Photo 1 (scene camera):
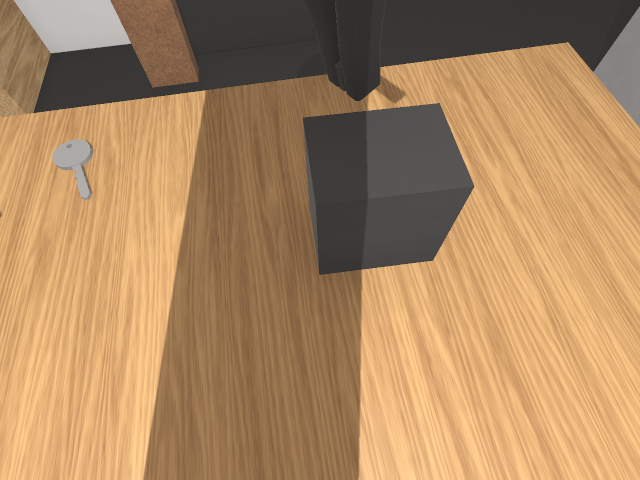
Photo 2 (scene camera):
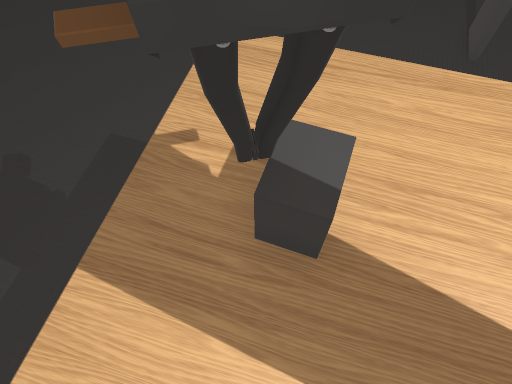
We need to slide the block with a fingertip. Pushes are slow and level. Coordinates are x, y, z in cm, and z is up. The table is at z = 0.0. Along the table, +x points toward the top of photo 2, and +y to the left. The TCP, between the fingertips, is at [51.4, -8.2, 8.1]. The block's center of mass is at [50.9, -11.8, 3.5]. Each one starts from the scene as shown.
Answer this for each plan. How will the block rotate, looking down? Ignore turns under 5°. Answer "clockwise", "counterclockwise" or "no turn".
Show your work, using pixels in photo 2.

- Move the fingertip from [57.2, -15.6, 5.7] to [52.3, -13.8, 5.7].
Center of mass: [302, 191]
Path: [347, 106] to [331, 158]
Looking along the push, its line passes 1.3 cm left of the center of mass.
Pushing on the left turns it clockwise.
Answer: clockwise

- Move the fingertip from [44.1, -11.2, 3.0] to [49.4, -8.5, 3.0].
Center of mass: [302, 191]
Path: [298, 283] to [257, 213]
Looking along the push, its line passes 3.7 cm left of the center of mass.
Pushing on the left turns it clockwise.
Answer: clockwise

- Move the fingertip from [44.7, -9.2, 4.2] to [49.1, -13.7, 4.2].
Center of mass: [302, 191]
Path: [267, 269] to [332, 209]
Looking along the push, its line passes 2.7 cm right of the center of mass.
Pushing on the right turns it counterclockwise.
Answer: counterclockwise

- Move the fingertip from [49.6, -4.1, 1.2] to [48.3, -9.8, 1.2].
Center of mass: [302, 191]
Path: [201, 221] to [273, 236]
Looking along the push, its line passes 3.0 cm right of the center of mass.
Pushing on the right turns it counterclockwise.
Answer: counterclockwise

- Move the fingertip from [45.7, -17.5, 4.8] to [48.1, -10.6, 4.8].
Center of mass: [302, 191]
Path: [397, 252] to [288, 217]
Looking along the push, its line passes 3.0 cm left of the center of mass.
Pushing on the left turns it clockwise.
Answer: clockwise

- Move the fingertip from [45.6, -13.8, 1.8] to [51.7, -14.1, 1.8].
Center of mass: [302, 191]
Path: [332, 267] to [327, 193]
Looking along the push, its line passes 2.2 cm right of the center of mass.
Pushing on the right turns it counterclockwise.
Answer: counterclockwise

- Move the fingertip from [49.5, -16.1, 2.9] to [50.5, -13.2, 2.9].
Center of mass: [302, 191]
Path: [360, 212] to [320, 200]
Looking along the push, its line passes 0.1 cm right of the center of mass.
That leaves almost no lever to turn it.
Answer: no turn
